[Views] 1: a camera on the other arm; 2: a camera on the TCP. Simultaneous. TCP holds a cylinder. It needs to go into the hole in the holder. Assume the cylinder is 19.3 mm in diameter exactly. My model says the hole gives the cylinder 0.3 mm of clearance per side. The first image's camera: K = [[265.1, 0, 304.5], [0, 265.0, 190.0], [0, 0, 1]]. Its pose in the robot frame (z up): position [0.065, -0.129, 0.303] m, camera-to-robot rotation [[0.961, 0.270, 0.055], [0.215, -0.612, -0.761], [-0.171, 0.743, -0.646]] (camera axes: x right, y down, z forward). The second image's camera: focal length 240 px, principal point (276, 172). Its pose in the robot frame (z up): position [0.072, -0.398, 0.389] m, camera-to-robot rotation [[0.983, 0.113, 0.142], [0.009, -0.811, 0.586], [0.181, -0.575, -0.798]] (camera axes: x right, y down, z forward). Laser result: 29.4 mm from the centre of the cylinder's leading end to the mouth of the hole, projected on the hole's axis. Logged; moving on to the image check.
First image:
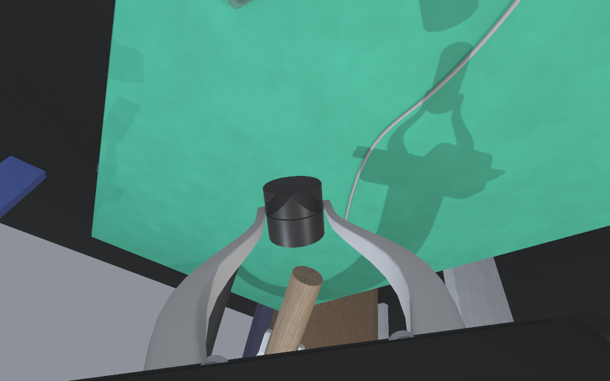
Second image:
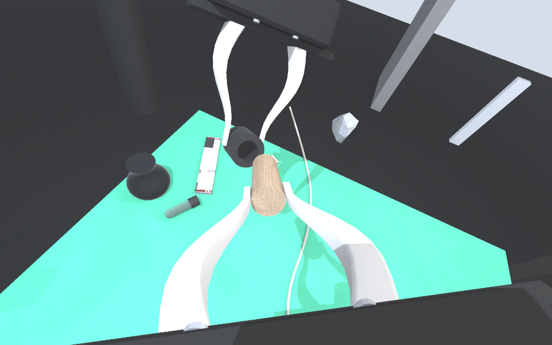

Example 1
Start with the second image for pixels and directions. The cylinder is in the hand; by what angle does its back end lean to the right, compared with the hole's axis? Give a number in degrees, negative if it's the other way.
-20
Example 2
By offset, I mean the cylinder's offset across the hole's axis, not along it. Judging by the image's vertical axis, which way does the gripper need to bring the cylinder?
Up
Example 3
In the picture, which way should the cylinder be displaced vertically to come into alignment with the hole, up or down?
Up
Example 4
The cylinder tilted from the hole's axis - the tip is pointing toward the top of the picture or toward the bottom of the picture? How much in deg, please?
Down, 7 degrees
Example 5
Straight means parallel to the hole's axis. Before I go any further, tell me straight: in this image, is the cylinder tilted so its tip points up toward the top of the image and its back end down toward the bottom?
No
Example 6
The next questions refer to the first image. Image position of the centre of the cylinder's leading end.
(307, 275)
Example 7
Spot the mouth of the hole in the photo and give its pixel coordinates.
(296, 233)
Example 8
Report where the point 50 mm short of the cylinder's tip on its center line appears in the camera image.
(285, 339)
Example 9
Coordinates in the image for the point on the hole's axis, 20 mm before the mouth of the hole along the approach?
(299, 263)
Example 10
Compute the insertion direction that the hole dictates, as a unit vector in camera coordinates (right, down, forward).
[-0.08, -0.95, -0.31]
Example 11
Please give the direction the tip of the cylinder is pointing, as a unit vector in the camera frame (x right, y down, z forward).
[0.29, -0.92, -0.25]
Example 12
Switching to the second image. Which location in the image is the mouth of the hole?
(248, 151)
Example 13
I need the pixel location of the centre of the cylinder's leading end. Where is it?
(264, 165)
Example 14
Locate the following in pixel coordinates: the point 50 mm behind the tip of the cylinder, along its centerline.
(267, 191)
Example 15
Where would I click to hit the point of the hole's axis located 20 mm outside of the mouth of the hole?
(256, 159)
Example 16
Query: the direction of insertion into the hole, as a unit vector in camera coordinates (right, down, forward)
[-0.42, -0.40, 0.81]
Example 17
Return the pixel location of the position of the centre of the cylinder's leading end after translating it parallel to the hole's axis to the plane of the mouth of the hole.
(252, 153)
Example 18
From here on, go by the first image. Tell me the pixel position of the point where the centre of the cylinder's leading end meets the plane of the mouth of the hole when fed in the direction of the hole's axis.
(303, 231)
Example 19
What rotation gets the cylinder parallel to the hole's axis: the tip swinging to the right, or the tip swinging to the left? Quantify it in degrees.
Left, 22 degrees
